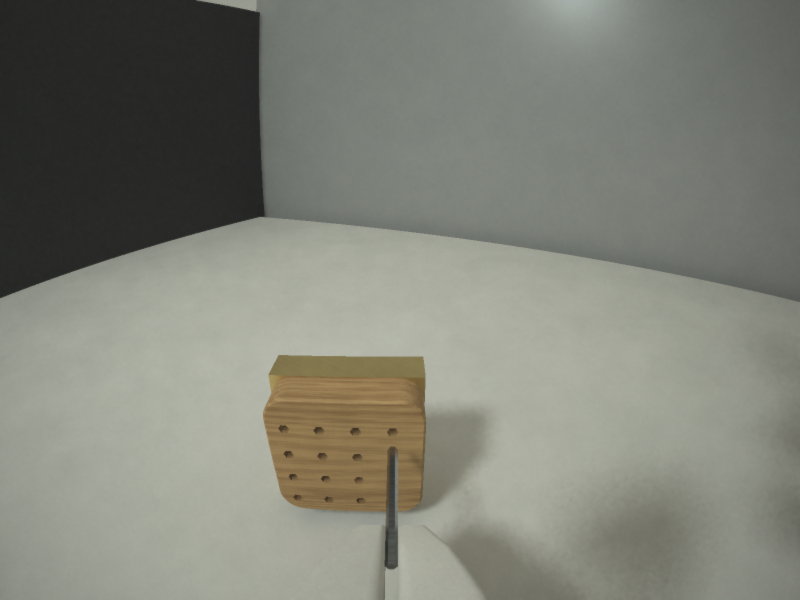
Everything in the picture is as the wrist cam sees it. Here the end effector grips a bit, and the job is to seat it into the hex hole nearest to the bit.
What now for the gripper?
It's lined up and straight, so slide it straight in.

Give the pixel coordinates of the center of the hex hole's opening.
x=392, y=432

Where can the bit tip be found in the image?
x=392, y=449

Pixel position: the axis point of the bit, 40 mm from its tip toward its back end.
x=391, y=551

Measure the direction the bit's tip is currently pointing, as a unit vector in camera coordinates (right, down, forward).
[0.00, -0.37, 0.93]

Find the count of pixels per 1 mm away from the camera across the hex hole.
2.2

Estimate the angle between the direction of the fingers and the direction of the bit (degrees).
0°

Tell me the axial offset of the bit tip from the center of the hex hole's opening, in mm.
8.5 mm

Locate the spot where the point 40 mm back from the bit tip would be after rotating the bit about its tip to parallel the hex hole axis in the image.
x=391, y=551

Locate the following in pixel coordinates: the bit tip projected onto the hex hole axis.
x=392, y=449

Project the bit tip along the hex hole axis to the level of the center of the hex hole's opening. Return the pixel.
x=392, y=432
